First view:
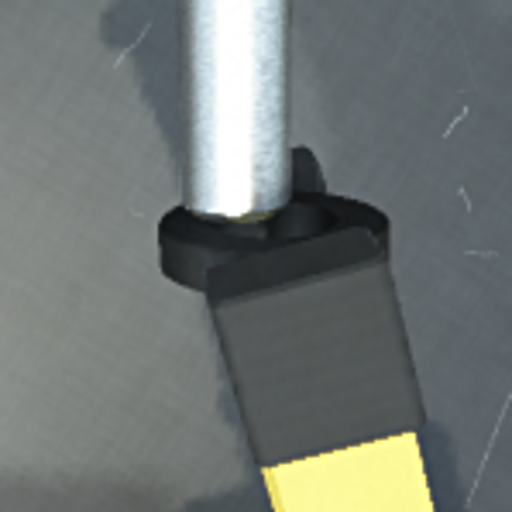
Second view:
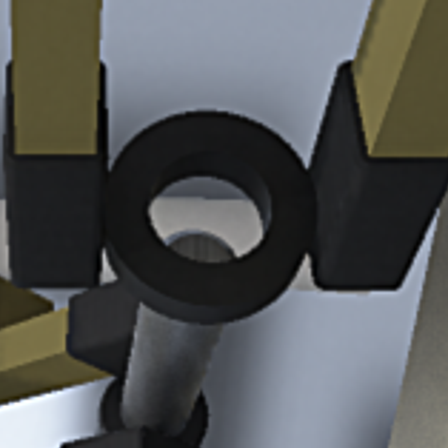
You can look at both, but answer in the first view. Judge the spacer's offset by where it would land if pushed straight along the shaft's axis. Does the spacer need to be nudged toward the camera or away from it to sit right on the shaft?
Toward it

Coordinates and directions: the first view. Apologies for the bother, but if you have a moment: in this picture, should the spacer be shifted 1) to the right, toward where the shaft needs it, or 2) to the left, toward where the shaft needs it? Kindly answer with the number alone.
2

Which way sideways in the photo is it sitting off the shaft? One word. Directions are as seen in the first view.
right
